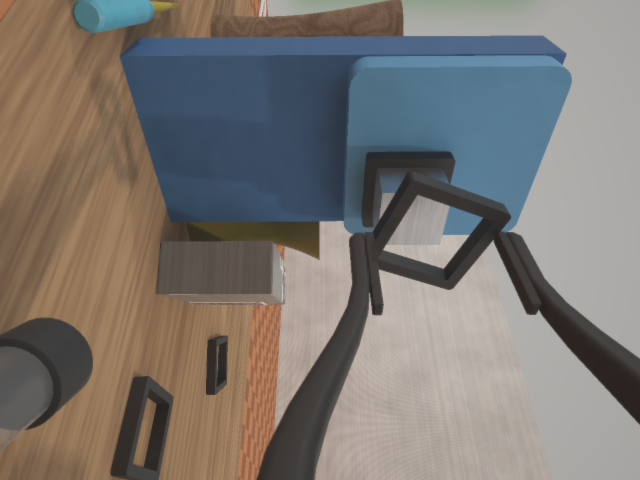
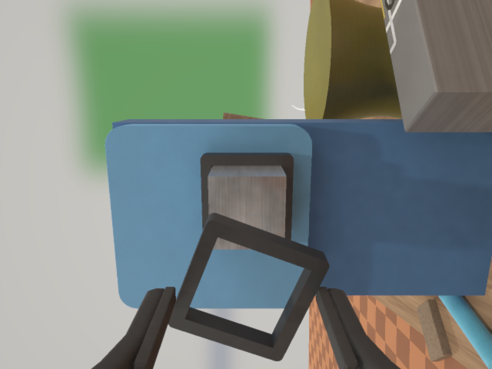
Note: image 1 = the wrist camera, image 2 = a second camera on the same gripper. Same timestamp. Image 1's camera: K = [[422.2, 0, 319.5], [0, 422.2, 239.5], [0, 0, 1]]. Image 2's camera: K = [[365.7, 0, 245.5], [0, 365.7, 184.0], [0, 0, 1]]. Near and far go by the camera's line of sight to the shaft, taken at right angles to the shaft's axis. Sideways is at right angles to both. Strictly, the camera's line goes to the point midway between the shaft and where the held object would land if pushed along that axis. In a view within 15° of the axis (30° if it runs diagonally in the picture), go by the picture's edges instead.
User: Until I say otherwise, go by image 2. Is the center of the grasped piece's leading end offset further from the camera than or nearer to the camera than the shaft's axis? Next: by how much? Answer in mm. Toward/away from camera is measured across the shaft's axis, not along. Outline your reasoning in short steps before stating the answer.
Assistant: Image 2: leading end at [246, 283], shaft at [247, 213]
Image 1: leading end at [430, 229], shaft at [412, 220]
Let g be the gap along the axis, d the offset away from image 2's camera, and s the offset to the right in image 2
s ≈ -0.2 mm
In image 2 it looks 17.6 mm out along the axis: 0.32 g + 0.95 d = 17.6
In image 1 it looks 3.9 mm out along the axis: 0.65 g - 0.72 d - 0.24 s = 3.9
Solving: g = 19.3 mm, d = 12.0 mm
Answer: further, 12.0 mm

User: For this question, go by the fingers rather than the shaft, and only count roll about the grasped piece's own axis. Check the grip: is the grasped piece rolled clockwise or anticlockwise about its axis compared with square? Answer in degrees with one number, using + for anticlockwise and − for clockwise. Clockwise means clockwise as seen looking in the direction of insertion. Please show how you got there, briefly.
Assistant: Across its leading end, its midline runs from [189, 263] to [301, 302]
Square in the fingers, that would run from [186, 283] to [306, 283]
So it's rolled about 21° clockwise
Answer: -21

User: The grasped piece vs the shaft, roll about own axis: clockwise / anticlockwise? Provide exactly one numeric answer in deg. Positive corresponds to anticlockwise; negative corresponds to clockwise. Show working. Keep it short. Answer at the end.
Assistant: Across its leading end, its midline runs from [189, 263] to [301, 302]
Matched to the shaft, that would run from [186, 283] to [306, 283]
So it's rolled about 21° clockwise
Answer: -21

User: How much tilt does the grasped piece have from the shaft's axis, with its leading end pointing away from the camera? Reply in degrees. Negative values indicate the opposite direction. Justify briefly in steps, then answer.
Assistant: If it were straight, the grasped piece would be seen about 29° from end-on
It's seen about 32° from end-on
Its back end leans 32 - 29 = 3° further from the camera, so its leading end points nearer to the camera
Answer: -3

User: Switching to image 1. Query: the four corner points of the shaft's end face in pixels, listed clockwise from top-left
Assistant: [382, 193], [452, 192], [439, 244], [376, 245]

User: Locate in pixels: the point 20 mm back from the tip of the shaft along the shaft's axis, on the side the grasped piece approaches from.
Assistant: [423, 261]

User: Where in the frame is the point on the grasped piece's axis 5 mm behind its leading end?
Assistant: [433, 240]

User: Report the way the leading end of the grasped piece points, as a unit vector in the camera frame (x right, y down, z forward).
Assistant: [0.00, -0.63, 0.78]

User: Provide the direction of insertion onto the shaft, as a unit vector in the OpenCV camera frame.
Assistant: [0.00, -0.66, 0.75]

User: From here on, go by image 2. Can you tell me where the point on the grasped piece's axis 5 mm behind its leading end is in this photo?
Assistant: [246, 294]

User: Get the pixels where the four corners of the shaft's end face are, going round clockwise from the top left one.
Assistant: [207, 176], [286, 176], [284, 249], [209, 249]

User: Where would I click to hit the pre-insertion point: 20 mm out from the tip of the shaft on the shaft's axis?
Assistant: [247, 239]

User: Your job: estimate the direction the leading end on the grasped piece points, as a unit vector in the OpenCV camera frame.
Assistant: [0.00, -0.29, 0.96]

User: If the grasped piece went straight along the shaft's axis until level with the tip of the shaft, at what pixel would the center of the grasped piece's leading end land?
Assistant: [246, 251]

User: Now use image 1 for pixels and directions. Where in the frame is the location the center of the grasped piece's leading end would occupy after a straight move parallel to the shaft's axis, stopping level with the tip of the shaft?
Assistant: [418, 191]

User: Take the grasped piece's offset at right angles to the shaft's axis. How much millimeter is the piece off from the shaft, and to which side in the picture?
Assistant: 4.3 mm to the right

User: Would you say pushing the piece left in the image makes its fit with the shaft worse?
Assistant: No
